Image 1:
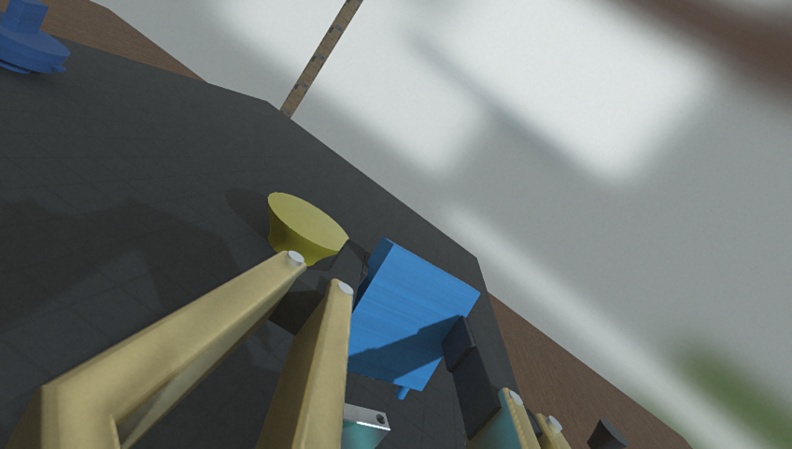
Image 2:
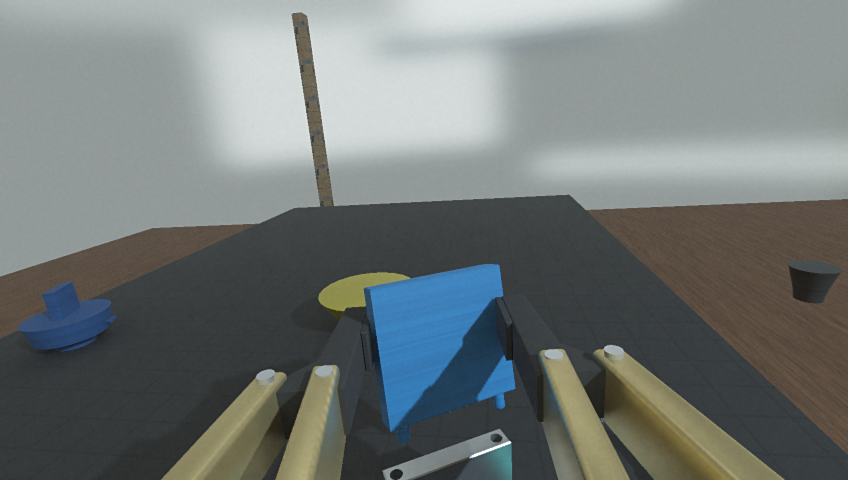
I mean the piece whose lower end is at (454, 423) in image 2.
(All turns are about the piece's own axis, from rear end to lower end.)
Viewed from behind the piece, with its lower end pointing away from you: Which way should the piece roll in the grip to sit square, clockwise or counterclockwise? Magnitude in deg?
clockwise, 24.1°
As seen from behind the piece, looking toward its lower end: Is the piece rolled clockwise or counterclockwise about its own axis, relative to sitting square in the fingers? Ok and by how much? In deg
counterclockwise, 24.1°
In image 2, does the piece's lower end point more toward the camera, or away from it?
away
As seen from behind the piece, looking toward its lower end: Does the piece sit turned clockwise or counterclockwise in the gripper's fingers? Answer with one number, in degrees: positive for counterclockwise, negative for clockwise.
24.1
